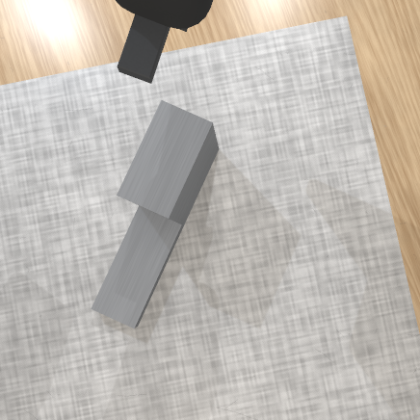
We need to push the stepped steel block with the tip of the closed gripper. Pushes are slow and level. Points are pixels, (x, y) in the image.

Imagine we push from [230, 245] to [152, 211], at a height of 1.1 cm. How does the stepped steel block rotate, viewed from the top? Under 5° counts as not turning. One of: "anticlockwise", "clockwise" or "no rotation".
clockwise
